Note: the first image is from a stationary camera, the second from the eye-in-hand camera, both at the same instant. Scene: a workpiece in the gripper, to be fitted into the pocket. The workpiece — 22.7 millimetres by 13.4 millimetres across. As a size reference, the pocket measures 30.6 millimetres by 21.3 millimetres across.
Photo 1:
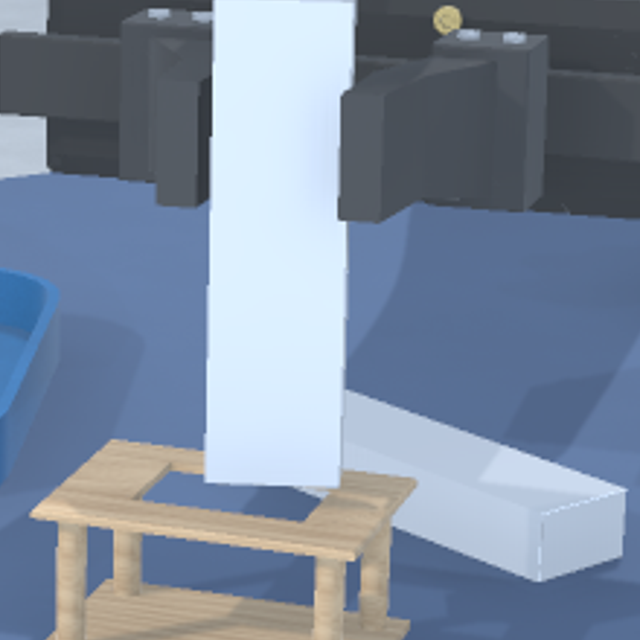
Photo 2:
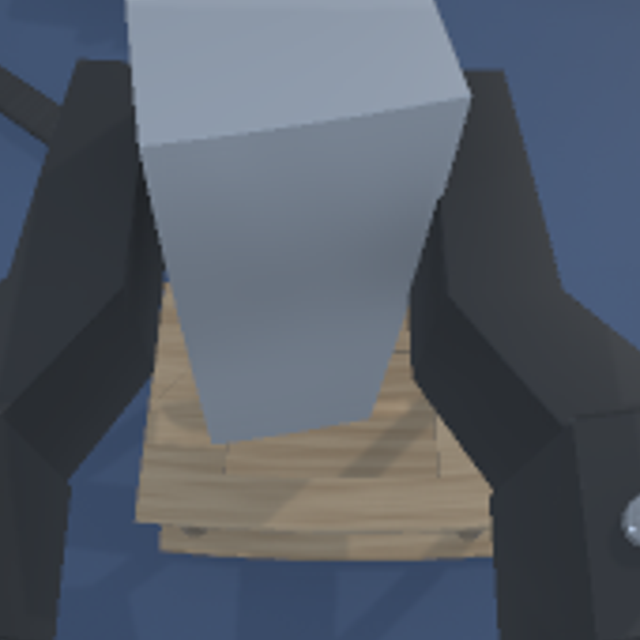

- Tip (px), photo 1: (274, 475)
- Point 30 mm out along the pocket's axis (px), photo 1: (240, 324)
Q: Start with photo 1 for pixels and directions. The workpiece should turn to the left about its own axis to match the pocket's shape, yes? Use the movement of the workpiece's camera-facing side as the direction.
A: Yes
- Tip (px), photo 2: (282, 391)
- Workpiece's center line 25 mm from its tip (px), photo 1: (277, 332)
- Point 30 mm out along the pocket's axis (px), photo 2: (340, 338)
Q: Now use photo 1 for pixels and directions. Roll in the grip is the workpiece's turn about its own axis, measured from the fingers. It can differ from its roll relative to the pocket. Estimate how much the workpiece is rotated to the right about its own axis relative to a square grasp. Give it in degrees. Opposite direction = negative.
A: 12
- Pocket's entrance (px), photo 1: (235, 491)
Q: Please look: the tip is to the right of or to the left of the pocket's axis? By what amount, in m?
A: Right, 0.007 m
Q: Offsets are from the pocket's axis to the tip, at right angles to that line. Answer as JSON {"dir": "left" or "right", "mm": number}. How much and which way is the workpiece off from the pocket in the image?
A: {"dir": "right", "mm": 7}
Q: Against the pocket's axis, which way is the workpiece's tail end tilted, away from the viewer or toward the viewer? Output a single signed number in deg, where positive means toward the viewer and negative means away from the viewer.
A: -3
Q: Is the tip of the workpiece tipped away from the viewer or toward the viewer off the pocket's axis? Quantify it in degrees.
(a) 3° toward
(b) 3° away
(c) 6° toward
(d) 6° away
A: a
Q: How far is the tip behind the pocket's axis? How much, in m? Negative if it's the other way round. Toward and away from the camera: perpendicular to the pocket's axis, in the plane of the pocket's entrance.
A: -0.004
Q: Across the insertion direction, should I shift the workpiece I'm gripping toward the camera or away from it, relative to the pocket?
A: I should shift it away from the camera.
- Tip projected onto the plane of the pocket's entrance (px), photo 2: (283, 401)
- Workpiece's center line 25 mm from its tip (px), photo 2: (284, 334)
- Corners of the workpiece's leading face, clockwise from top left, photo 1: (211, 461), (342, 467), (338, 488), (204, 483)
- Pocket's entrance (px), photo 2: (332, 412)
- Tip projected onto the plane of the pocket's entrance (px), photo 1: (273, 500)
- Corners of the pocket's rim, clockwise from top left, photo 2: (234, 346), (432, 349), (438, 477), (224, 474)
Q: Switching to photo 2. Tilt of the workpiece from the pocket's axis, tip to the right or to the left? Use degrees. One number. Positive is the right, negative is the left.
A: -1
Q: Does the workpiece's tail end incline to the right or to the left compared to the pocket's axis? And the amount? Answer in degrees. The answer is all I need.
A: Right, 1°
